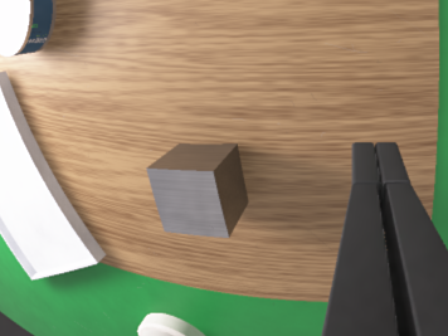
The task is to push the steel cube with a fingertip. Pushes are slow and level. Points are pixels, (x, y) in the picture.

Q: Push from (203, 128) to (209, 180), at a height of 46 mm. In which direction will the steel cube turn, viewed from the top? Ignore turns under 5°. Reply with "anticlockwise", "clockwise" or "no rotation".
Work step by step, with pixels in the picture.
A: In the picture, it goes mostly down.
The center of mass is at (200, 187). Projected to the push's height, it's at (189, 200).
The push's line passes right of the center of mass.
Pushing down, right of the center of mass, turns it clockwise.
Answer: clockwise
